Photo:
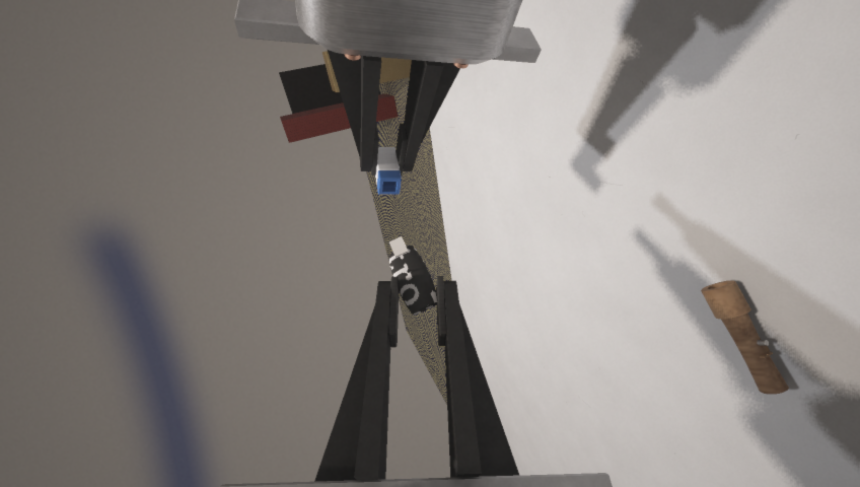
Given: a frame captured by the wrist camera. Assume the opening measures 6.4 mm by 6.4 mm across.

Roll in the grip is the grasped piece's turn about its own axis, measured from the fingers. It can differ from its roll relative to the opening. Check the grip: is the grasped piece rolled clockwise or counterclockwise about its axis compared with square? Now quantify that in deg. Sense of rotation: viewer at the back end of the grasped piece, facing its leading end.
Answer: Counterclockwise, 13°
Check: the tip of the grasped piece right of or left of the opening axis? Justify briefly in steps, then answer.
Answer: Leading end at (396,242), opening at (389,187)
Gap along the axis ≈ 30.2 mm
Pushed straight in, it lands at (388,192)
Its miss has a component of 2.1 px left
Scale that way ≈ 2.14 px/mm
Offset = 2.1 / 2.14 = 1.0 mm
So: Left
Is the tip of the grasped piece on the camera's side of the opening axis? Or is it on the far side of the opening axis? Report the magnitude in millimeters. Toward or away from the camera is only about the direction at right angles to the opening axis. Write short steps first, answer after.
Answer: Leading end at (396,242), opening at (389,187)
Gap along the axis ≈ 30.2 mm
Pushed straight in, it lands at (388,192)
Its miss has a component of 5.1 px away from the camera
Scale that way ≈ 1.55 px/mm
Offset = 5.1 / 1.55 = 3.3 mm
So: Far side, 3.3 mm
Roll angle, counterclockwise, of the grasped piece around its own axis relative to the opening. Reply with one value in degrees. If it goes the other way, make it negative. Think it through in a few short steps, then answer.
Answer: Across its leading end, its midline runs from (390,245) to (403,239)
Matched to the opening, that would run from (390,243) to (403,241)
So it's rolled about 21° counterclockwise
So: +21
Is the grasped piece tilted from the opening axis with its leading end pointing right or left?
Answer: Left
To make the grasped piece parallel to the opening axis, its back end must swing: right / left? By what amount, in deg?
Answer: Left, 11°
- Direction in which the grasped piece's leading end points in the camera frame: [-0.38, -0.76, 0.53]
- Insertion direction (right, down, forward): [-0.19, -0.78, 0.60]
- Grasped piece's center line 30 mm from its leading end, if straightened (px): (407,306)
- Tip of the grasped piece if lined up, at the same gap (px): (398,237)
